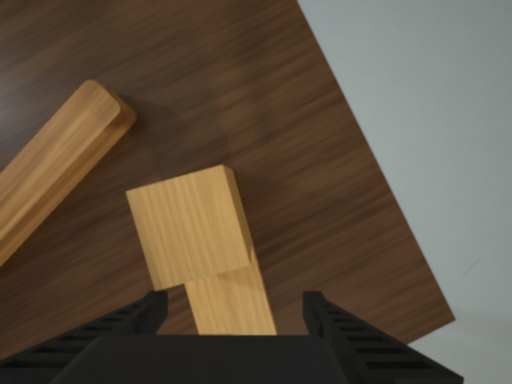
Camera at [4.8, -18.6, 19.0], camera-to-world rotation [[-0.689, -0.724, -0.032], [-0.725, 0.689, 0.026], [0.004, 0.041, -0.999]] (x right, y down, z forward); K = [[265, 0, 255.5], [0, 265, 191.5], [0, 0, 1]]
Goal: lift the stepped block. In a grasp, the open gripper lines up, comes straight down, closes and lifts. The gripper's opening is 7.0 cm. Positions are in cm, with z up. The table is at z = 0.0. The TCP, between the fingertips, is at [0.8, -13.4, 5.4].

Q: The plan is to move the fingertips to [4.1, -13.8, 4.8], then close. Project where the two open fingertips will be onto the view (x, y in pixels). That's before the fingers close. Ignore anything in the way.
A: [134, 249] and [263, 250]

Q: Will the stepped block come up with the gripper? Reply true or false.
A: true

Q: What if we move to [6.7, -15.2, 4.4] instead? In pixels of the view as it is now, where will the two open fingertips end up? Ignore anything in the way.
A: [123, 197] and [250, 198]

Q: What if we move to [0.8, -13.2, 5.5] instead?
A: [164, 306] and [299, 307]

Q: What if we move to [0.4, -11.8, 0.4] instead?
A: [179, 290] and [277, 291]

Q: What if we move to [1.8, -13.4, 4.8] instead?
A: [159, 284] and [287, 285]
